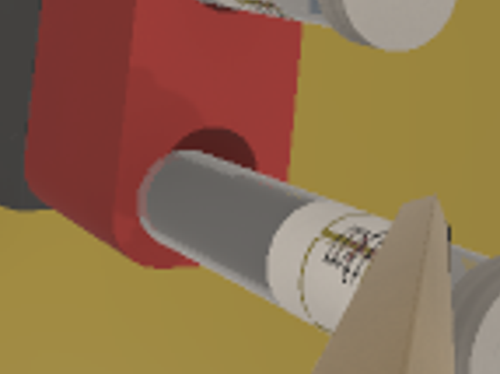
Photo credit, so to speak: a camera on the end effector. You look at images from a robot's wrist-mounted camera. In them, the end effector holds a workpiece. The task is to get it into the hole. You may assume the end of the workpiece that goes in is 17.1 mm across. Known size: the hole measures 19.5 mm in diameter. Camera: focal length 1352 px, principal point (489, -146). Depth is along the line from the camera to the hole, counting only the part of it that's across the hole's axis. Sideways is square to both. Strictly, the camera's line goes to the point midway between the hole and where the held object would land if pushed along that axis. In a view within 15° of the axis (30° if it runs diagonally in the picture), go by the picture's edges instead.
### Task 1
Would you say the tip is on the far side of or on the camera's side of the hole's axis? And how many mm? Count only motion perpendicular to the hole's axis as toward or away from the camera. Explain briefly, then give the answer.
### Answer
Tip at (181, 196), hole at (209, 180)
Gap along the axis ≈ 0.4 mm
Pushed straight in, it lands at (180, 196)
Its miss has a component of 18.2 px towards the camera
Scale that way ≈ 4.91 px/mm
Offset = 18.2 / 4.91 = 3.7 mm
=> camera's side, 3.7 mm
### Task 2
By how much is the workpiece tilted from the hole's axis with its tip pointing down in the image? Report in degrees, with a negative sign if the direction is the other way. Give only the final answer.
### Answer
1
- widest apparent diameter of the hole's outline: 110 px
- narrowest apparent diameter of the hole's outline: 94 px
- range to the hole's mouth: 26.2 cm
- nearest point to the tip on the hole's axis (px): (209, 180)
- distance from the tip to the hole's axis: 6.0 mm
